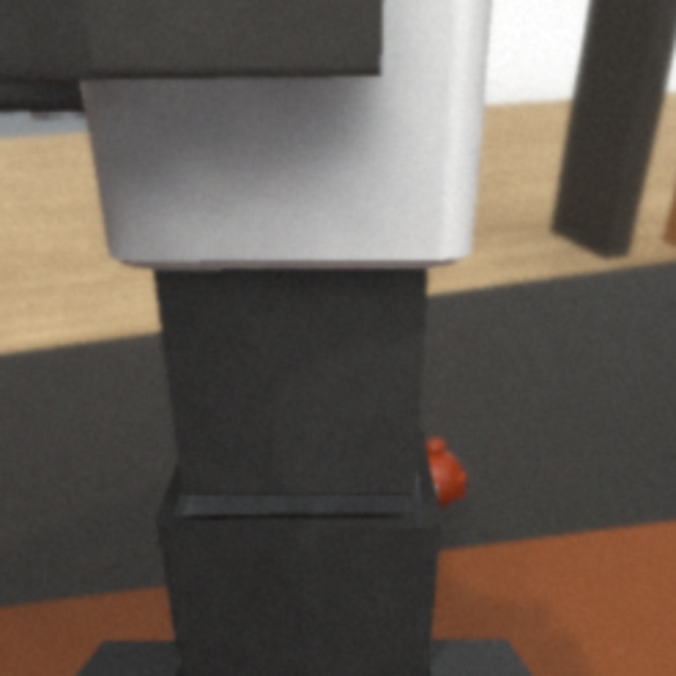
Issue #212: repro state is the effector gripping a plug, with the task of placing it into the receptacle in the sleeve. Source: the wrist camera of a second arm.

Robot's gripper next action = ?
It's lined up and straight, so guide it straight in.
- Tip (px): (301, 457)
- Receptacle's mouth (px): (302, 472)
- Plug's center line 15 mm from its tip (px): (295, 258)
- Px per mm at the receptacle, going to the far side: 5.8
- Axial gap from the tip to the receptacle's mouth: 1 mm
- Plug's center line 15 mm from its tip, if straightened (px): (295, 258)
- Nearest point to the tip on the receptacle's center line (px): (301, 457)
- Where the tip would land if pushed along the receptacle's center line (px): (302, 472)
